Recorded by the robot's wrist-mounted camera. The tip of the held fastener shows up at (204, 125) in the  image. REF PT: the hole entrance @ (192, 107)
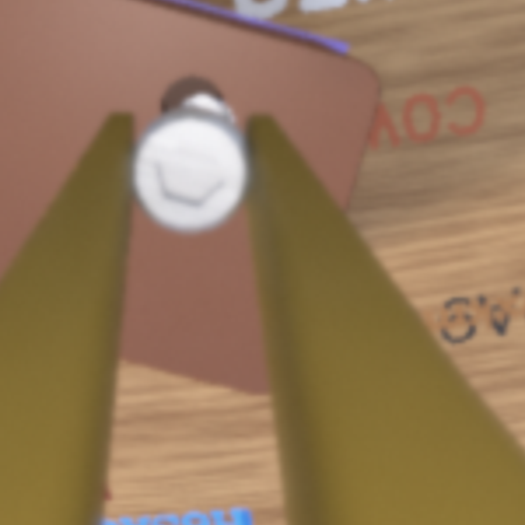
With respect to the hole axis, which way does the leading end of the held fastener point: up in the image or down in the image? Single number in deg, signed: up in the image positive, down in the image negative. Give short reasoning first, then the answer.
Leading end at (204, 125)
30 mm back along its center line: (193, 160)
If it were straight, that would be at (211, 159)
The difference has a component of 0.7 px down in the image
At about 9.15 px/mm, that's 0.7 / 9.15 = 0.1 mm
Its back end leans asin(0.1 / 30) = 0° that way
Answer: 0

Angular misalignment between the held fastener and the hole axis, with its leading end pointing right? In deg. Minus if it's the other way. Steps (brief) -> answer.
Leading end at (204, 125)
30 mm back along its center line: (193, 160)
If it were straight, that would be at (211, 159)
The difference has a component of 17.9 px left
At about 9.31 px/mm, that's 17.9 / 9.31 = 1.9 mm
Its back end leans asin(1.9 / 30) = 4° that way, so its leading end points right
Answer: +4

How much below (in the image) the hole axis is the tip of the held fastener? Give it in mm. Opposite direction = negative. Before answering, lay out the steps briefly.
Leading end at (204, 125), hole at (192, 107)
Gap along the axis ≈ 11.4 mm
Pushed straight in, it lands at (201, 115)
Its miss has a component of 7.4 px down in the image
Scale that way ≈ 7.06 px/mm
Offset = 7.4 / 7.06 = 1.0 mm
Answer: +1.0
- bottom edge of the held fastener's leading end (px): (203, 153)
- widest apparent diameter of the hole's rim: 64 px
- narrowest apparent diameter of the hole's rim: 63 px
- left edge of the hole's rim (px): (160, 107)
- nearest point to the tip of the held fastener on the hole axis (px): (193, 117)
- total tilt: 4 degrees
